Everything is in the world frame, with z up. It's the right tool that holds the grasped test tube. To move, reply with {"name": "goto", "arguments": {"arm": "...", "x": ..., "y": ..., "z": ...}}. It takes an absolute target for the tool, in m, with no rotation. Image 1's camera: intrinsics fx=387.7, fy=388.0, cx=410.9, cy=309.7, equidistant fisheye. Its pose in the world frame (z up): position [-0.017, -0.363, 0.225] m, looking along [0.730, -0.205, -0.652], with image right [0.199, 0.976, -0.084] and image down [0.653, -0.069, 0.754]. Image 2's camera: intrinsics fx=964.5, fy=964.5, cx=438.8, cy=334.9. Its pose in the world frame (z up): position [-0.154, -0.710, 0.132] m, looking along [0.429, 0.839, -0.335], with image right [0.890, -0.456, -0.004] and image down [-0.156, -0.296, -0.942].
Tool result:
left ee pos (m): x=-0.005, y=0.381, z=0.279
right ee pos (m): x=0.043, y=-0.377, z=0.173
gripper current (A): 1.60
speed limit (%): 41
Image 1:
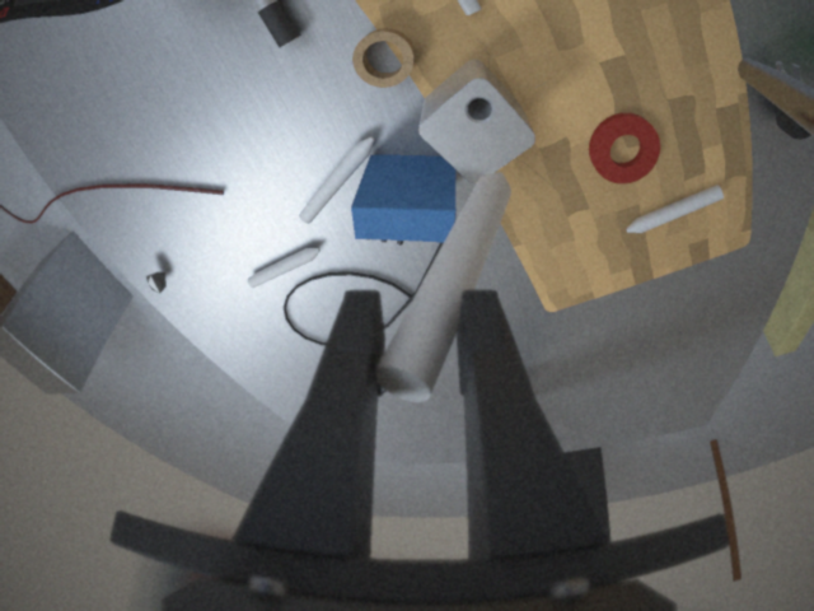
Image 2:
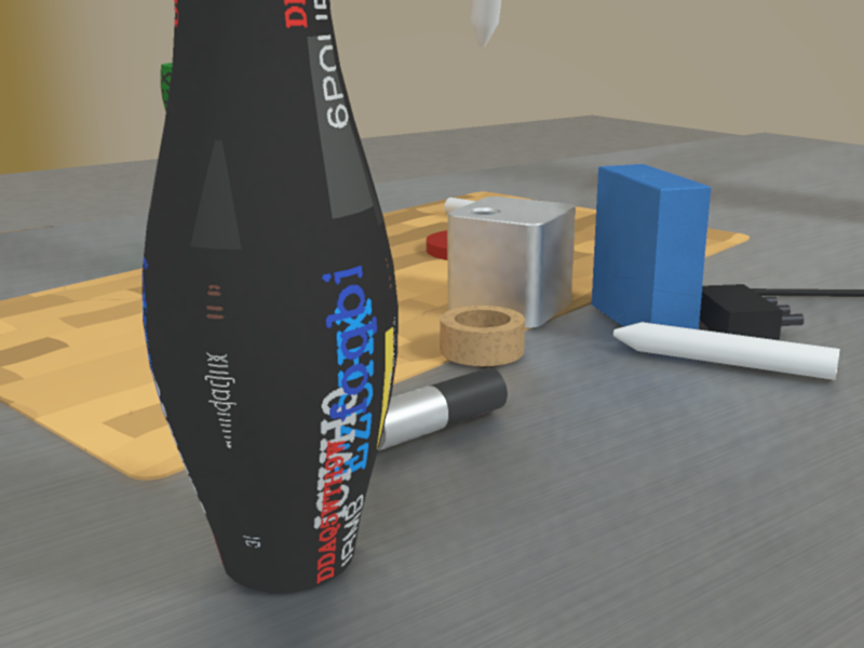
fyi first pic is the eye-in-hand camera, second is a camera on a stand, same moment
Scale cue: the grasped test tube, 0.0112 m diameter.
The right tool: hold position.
{"name": "goto", "arguments": {"arm": "right", "x": 0.043, "y": -0.377, "z": 0.173}}
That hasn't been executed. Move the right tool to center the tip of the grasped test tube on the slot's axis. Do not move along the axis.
{"name": "goto", "arguments": {"arm": "right", "x": 0.044, "y": -0.379, "z": 0.173}}
